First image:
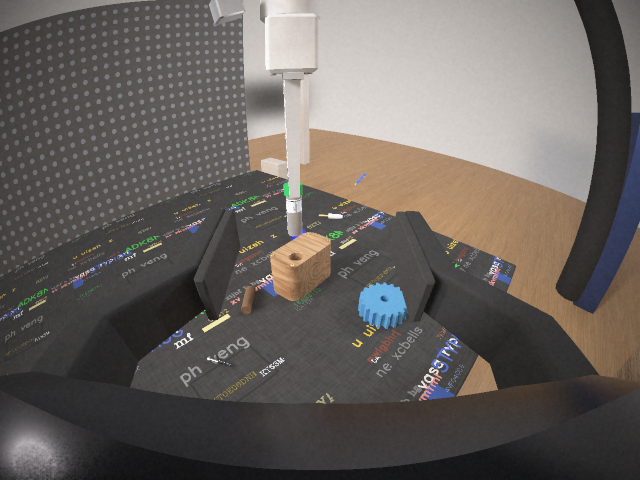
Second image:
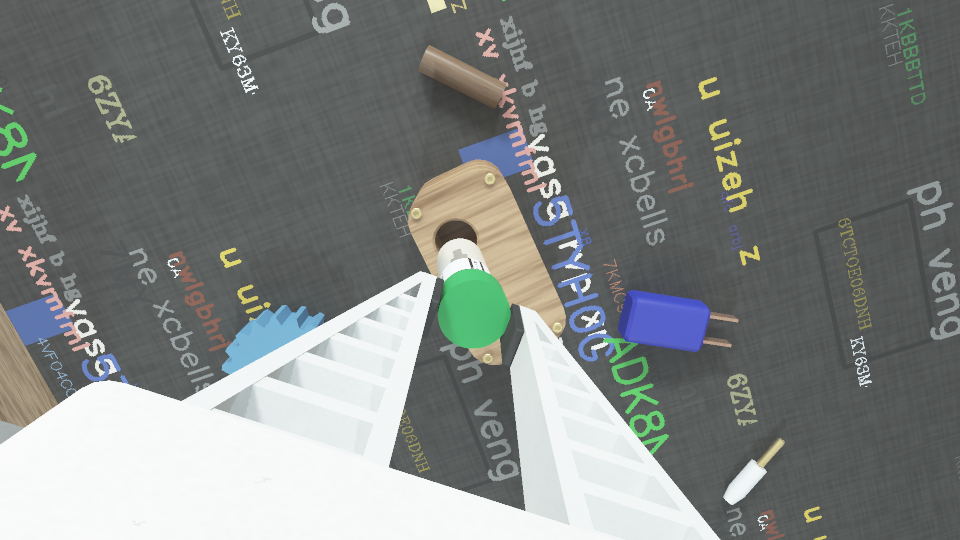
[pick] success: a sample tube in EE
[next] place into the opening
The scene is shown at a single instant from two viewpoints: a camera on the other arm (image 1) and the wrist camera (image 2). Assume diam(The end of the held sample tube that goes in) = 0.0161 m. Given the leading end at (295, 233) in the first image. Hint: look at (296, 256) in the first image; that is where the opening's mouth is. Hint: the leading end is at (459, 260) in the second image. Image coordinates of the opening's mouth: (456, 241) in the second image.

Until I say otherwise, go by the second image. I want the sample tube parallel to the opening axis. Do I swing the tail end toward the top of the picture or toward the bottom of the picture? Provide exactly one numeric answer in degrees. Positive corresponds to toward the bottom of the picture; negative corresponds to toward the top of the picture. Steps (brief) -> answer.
Leading end at (459, 260)
50 mm back along its center line: (472, 307)
If it were straight, that would be at (458, 302)
The difference has a component of 4.8 px toward the bottom of the picture
At about 3.48 px/mm, that's 4.8 / 3.48 = 1.4 mm
Its tail end leans asin(1.4 / 50) = 2° that way, so its leading end points toward the top of the picture
Final answer: -2
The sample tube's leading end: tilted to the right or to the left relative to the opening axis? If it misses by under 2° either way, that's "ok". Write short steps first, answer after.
Leading end at (459, 260)
50 mm back along its center line: (472, 307)
If it were straight, that would be at (458, 302)
The difference has a component of 13.6 px to the right
At about 3.65 px/mm, that's 13.6 / 3.65 = 3.7 mm
Its tail end leans asin(3.7 / 50) = 4° that way, so its leading end points to the left
Final answer: left
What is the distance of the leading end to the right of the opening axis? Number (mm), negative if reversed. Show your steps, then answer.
Leading end at (459, 260), opening at (456, 241)
Gap along the axis ≈ 28.3 mm
Pushed straight in, it lands at (460, 243)
Its miss has a component of 4.0 px to the right
Scale that way ≈ 2.55 px/mm
Offset = 4.0 / 2.55 = 1.6 mm
Final answer: 1.6
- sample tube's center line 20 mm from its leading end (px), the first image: (294, 216)
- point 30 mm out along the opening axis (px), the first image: (295, 233)
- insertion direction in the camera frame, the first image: [0.00, 0.85, 0.53]
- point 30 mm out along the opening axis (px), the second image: (455, 259)
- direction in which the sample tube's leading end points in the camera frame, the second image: [-0.10, -0.28, 0.95]
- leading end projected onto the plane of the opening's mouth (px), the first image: (296, 255)
